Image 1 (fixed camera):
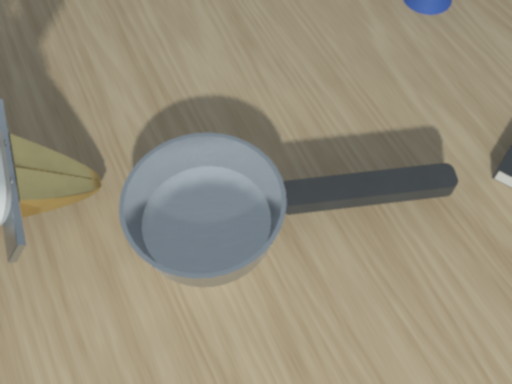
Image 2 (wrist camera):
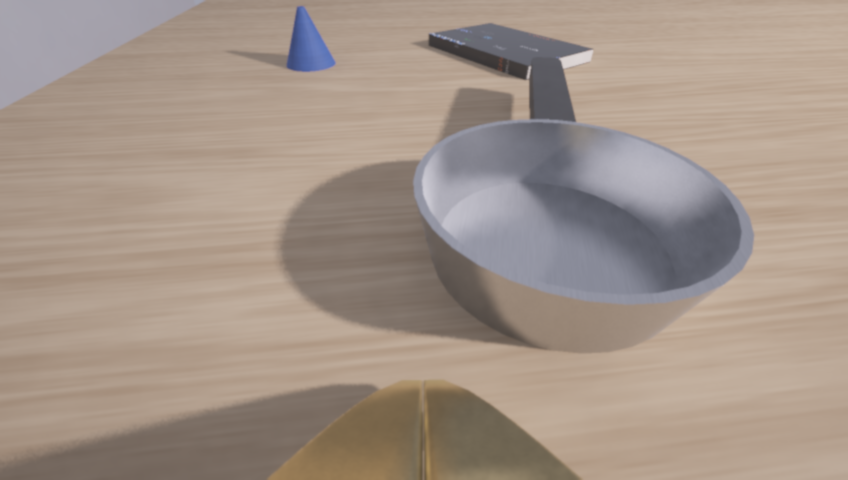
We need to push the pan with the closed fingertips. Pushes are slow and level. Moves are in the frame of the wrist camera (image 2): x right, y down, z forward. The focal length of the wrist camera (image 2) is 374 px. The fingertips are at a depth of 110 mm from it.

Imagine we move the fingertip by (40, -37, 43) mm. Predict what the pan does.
It slides along with almost no turn.

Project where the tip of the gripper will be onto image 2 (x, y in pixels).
(520, 255)

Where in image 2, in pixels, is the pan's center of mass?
(553, 210)

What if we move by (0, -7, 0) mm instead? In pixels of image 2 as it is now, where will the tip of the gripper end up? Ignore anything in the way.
(422, 362)

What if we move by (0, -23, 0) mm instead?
(422, 309)
